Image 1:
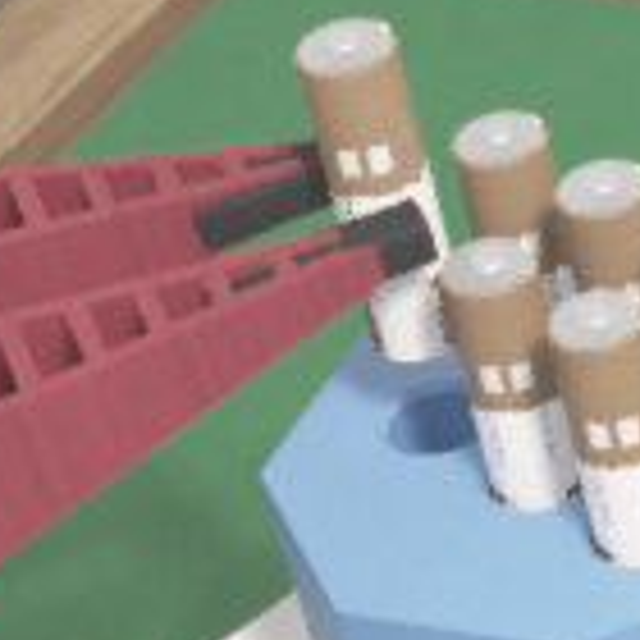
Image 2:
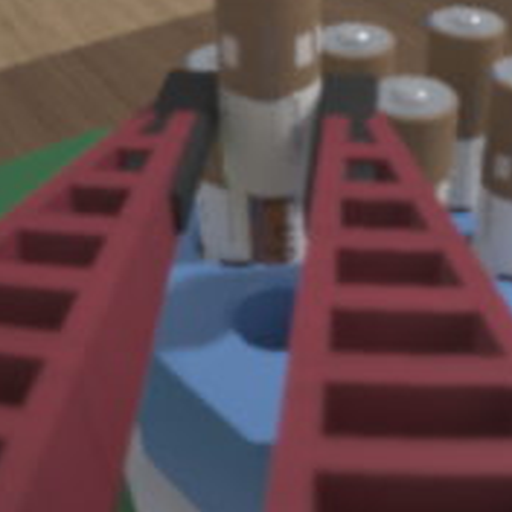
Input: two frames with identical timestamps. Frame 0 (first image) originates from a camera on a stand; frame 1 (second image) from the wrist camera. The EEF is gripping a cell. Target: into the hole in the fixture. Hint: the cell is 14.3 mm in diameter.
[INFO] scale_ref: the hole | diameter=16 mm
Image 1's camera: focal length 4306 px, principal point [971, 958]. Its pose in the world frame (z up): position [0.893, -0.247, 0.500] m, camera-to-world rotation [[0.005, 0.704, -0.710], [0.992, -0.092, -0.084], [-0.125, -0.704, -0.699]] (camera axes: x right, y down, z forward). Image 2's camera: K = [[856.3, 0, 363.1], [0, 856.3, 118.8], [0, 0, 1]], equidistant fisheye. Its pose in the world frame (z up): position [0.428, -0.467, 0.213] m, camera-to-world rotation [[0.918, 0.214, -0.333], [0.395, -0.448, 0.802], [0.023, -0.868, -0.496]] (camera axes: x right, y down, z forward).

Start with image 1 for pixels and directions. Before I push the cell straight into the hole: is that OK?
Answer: No. Move the cell 0.7 mm left. Then guide it straight in.
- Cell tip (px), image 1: [420, 333]
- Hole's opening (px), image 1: [438, 417]
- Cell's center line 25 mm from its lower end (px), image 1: [383, 193]
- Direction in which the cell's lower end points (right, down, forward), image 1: [0.13, 0.70, 0.70]
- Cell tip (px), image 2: [275, 239]
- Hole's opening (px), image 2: [278, 313]
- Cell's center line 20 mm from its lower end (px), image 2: [270, 129]
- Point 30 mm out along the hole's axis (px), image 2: [271, 163]
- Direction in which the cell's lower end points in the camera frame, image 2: [-0.02, 0.87, 0.50]
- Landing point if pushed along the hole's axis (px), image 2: [279, 310]
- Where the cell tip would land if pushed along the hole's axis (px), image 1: [442, 416]
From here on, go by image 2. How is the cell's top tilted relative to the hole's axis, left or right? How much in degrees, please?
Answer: 0.0°
